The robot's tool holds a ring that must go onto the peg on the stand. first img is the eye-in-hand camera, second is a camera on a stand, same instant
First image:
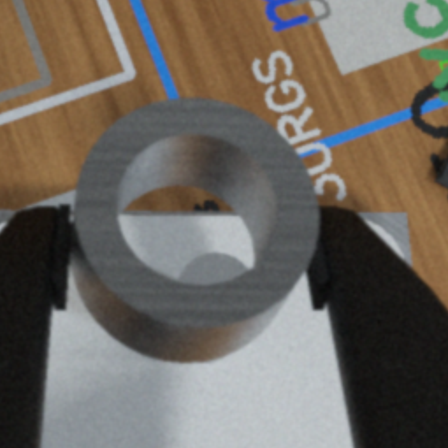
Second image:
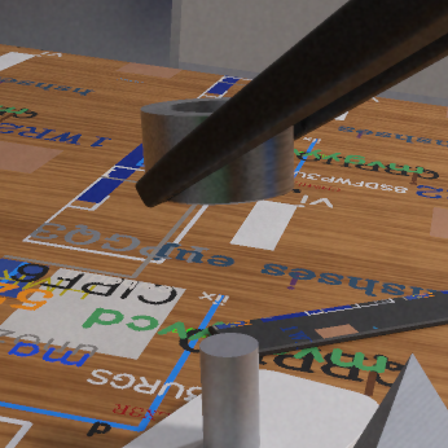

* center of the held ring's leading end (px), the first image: [181, 253]
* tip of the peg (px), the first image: [217, 291]
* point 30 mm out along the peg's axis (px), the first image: [240, 231]
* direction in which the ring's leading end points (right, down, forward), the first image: [-0.09, 0.46, 0.89]
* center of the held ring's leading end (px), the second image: [220, 189]
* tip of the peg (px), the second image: [229, 344]
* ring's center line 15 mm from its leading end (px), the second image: [216, 108]
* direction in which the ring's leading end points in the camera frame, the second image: [0.02, 0.95, 0.31]
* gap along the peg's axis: 36 mm
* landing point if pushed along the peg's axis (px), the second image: [225, 364]
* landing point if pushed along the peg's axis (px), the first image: [163, 322]
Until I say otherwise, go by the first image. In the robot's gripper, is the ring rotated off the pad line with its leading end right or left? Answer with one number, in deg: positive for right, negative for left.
-5
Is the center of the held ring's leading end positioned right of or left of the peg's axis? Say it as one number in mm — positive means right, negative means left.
-8
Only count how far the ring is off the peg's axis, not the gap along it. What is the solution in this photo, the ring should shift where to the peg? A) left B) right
B
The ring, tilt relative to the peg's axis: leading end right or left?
left
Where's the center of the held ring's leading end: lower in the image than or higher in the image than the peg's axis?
lower
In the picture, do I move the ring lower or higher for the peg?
Move it higher in the picture.
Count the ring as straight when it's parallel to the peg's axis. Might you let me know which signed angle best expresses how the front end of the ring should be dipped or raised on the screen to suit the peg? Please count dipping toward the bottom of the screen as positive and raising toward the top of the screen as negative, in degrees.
-3°
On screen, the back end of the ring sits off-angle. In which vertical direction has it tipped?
Up
